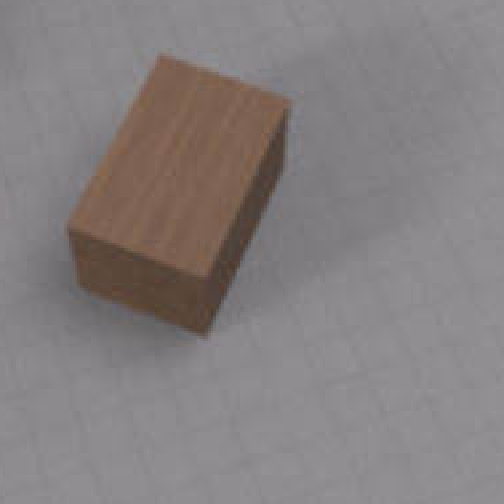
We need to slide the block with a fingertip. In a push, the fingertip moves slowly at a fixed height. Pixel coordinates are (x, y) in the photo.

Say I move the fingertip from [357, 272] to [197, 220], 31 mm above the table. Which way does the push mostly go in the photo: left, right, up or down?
left

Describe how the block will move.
It slides, and turns clockwise by about 20° (seen from above).
